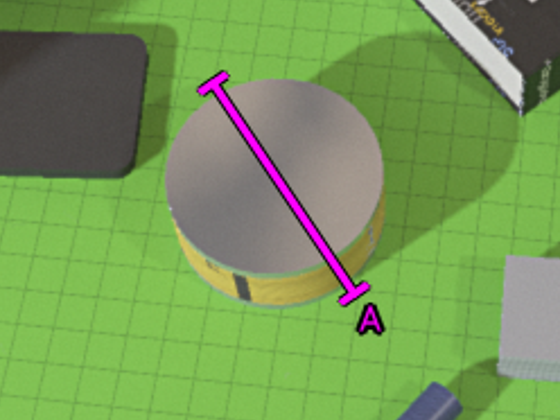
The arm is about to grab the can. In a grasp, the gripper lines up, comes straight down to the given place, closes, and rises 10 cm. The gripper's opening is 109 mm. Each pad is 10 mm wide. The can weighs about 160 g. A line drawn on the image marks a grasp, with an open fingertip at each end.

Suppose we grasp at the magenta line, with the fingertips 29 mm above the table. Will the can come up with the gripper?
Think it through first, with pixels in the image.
Open fingertips: (213, 83) and (354, 293)
Way in: clear.
The fingers overlap it by 6 mm from their tips.
Width at the pads: 84 mm
Once gripped, the pads press on it head-on.
Weight: about 160 g
Center of mass: (277, 192), 1 mm horizontally from the middle of where it's gripped
The pads can hold that.
Answer: Yes
